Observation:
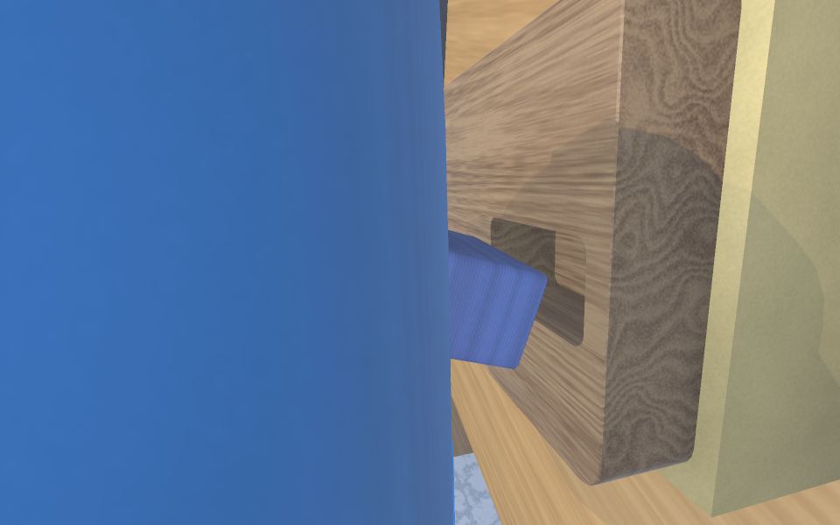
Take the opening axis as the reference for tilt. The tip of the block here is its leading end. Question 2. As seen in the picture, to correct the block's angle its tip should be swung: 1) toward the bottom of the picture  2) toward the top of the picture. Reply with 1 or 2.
2
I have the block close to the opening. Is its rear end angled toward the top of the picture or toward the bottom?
Top
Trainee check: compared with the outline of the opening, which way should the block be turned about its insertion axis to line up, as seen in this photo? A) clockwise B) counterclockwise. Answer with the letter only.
B
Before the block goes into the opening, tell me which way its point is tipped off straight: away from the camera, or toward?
Away
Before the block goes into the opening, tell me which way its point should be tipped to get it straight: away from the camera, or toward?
Toward
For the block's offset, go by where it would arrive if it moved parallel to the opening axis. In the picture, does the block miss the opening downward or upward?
It misses downward in the picture.
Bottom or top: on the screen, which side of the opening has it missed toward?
bottom
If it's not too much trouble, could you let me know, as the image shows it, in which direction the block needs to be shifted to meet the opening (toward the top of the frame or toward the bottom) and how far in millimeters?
Toward the top of the frame, 4.2 mm
